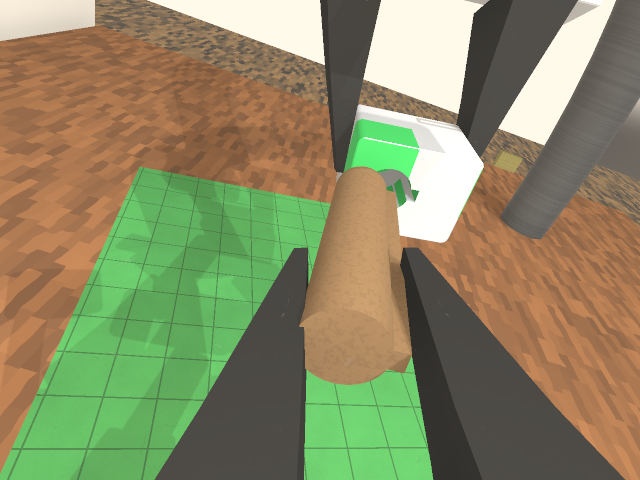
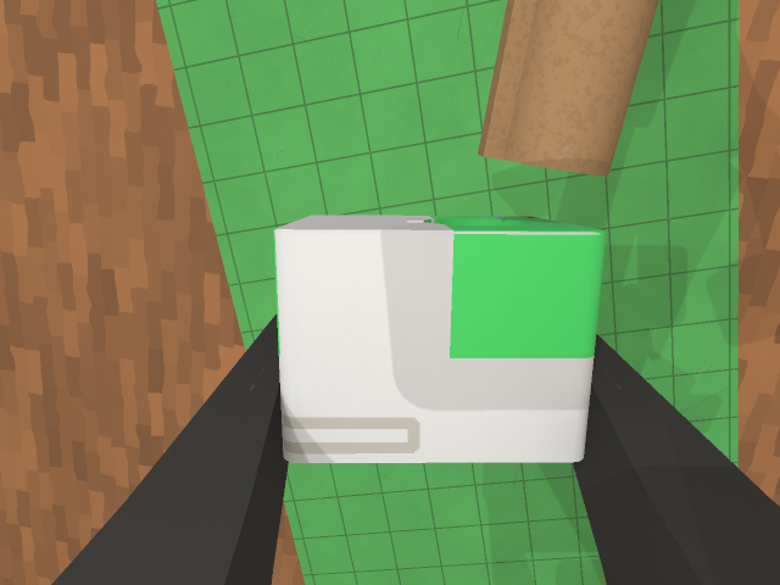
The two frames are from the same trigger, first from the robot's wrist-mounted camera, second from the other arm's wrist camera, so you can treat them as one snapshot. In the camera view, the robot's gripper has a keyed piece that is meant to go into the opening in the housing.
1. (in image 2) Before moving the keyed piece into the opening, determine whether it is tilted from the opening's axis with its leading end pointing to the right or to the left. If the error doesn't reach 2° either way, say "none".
left

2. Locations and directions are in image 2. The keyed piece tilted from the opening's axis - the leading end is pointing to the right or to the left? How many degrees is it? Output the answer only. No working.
9.3° left

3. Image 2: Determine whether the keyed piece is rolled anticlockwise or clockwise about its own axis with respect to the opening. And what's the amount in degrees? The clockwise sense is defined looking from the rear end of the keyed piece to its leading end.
1.3° anticlockwise

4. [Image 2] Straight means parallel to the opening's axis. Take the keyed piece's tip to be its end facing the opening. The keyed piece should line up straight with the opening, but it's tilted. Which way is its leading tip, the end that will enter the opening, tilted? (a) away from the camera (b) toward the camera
a

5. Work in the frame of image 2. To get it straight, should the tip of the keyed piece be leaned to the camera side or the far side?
Lean it 5.5° to the camera side.

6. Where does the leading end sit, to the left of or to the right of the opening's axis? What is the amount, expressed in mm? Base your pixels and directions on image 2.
12.1 mm right
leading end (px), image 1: [360, 190]
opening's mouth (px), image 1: [386, 190]
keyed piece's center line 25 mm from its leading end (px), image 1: [357, 220]
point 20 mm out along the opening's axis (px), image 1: [392, 219]
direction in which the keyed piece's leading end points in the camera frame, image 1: [0.13, -0.47, 0.87]
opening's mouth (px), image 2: [475, 221]
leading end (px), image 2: [550, 166]
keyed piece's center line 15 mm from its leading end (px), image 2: [574, 69]
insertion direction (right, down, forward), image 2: [-0.01, 0.98, 0.21]
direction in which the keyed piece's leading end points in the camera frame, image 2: [-0.14, 0.93, 0.34]
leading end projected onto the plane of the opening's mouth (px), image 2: [546, 223]
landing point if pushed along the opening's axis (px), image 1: [359, 178]

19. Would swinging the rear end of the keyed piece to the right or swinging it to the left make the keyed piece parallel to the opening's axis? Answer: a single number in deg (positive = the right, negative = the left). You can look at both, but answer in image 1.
3.8

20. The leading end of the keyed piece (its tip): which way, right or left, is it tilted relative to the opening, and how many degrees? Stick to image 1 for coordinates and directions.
Right, 3.8°
